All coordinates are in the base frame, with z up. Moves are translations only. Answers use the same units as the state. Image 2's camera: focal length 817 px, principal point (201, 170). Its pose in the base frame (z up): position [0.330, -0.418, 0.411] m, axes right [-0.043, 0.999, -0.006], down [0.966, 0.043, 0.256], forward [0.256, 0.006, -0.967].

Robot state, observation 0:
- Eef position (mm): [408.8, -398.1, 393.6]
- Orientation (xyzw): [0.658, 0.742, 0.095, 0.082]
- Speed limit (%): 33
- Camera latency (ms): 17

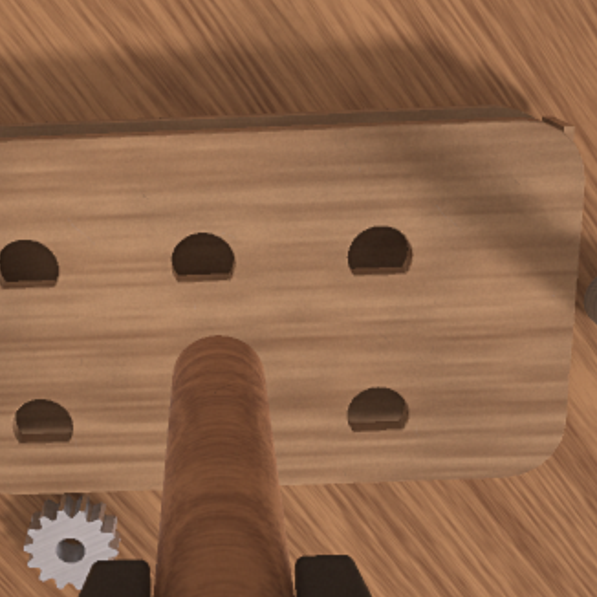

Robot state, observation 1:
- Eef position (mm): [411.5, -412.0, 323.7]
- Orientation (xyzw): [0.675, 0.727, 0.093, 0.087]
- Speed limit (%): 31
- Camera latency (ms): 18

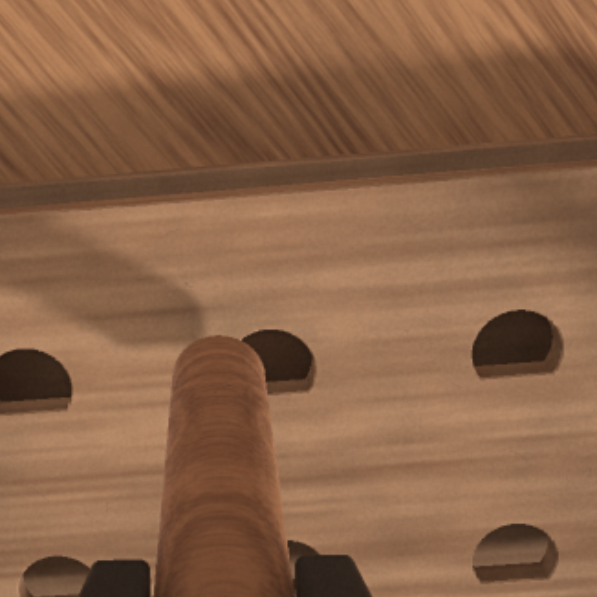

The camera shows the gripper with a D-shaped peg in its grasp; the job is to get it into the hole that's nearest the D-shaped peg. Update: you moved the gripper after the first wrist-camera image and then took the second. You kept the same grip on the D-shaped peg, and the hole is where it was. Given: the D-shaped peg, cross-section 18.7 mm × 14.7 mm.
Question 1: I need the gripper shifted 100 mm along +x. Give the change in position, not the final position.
[100.0, 0.0, 0.0]
